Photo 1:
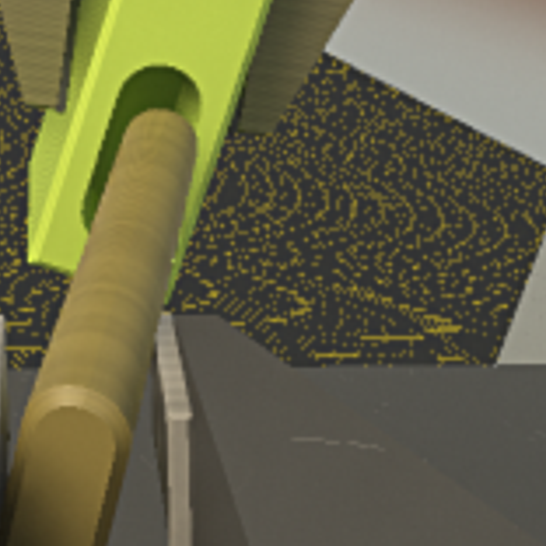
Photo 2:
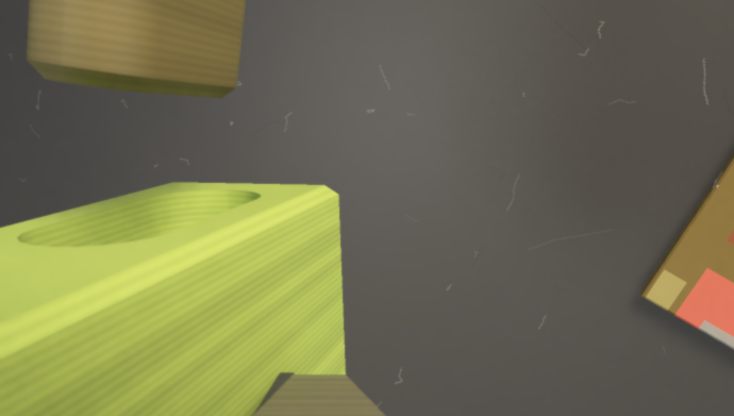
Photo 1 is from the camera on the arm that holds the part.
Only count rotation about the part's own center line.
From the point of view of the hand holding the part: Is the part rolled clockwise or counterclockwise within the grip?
clockwise

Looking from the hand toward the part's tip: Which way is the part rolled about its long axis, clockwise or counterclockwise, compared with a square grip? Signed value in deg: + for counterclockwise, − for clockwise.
-14

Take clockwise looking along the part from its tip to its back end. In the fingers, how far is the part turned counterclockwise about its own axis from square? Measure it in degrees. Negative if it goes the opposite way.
14
